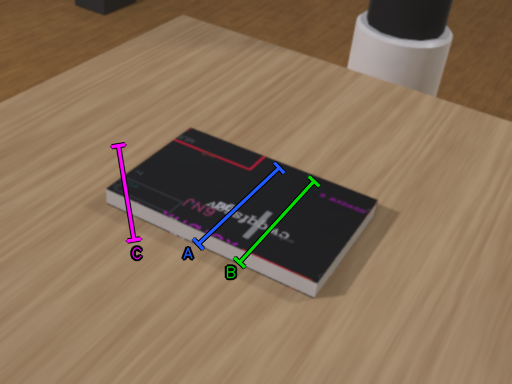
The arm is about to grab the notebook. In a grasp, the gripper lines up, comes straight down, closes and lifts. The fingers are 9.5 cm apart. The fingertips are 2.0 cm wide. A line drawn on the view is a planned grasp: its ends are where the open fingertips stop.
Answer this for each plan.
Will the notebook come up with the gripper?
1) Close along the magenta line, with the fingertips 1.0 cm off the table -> No
